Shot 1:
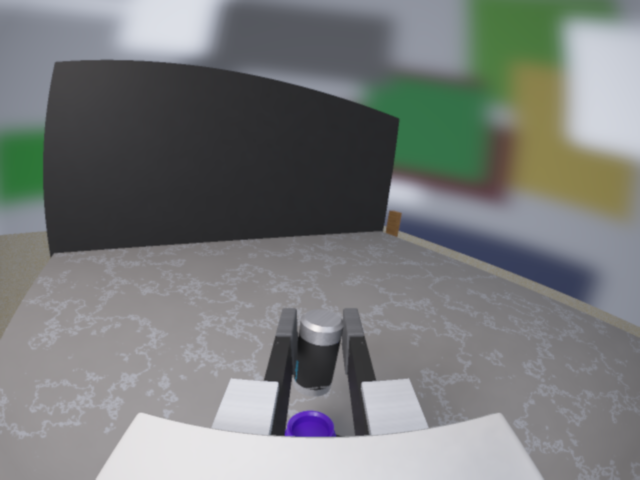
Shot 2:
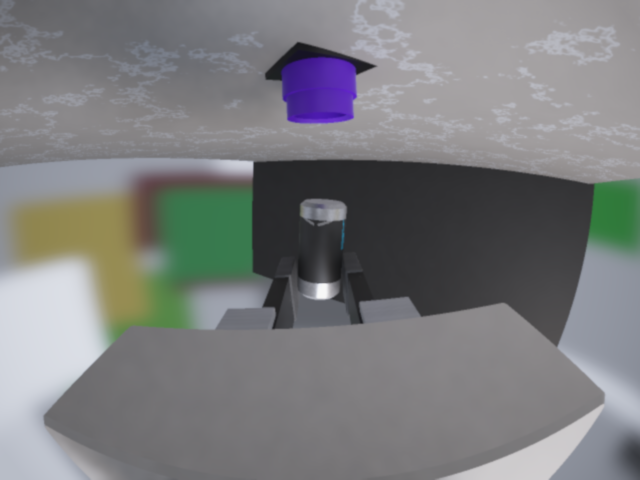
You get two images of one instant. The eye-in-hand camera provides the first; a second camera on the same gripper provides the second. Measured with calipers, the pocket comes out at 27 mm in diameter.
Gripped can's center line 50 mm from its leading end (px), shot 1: [322, 318]
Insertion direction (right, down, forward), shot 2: [-0.04, -0.97, -0.25]
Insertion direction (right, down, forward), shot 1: [-0.04, 0.97, 0.22]
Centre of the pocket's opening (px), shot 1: [310, 426]
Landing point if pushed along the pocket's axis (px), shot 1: [310, 426]
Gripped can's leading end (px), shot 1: [311, 385]
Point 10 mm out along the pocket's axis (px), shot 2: [321, 137]
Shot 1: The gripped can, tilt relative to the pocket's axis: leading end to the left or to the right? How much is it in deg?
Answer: Left, 5°
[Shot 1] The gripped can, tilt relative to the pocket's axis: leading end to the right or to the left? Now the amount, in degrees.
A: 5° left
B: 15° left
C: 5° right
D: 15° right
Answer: A
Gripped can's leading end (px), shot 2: [323, 201]
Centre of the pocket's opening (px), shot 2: [320, 118]
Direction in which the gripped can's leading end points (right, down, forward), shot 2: [0.06, -0.96, -0.26]
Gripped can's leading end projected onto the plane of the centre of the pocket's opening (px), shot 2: [320, 118]
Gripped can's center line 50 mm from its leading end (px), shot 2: [318, 290]
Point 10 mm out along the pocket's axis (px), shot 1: [310, 418]
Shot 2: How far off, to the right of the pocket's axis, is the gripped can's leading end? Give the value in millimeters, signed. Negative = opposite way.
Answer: 0.3
